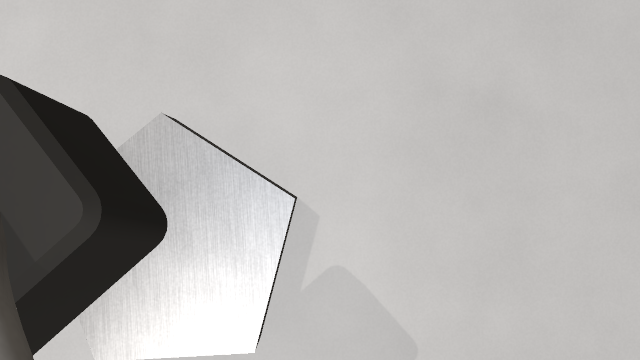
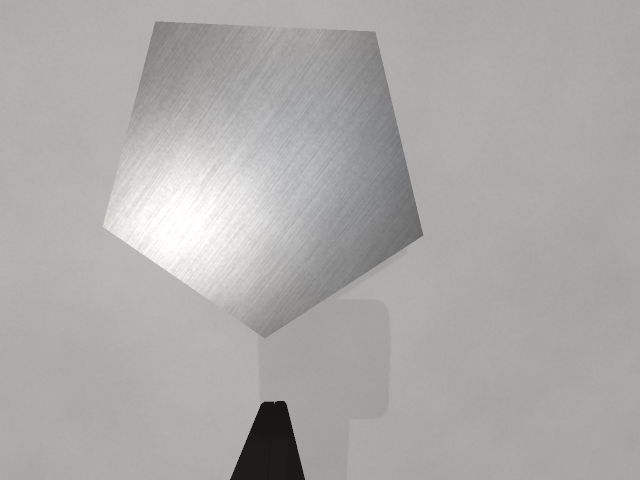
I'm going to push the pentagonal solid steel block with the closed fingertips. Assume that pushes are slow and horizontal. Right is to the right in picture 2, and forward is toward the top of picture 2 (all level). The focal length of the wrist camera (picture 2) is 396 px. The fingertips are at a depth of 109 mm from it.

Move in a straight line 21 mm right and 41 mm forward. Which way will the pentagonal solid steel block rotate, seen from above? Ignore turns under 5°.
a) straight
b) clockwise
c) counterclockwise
c
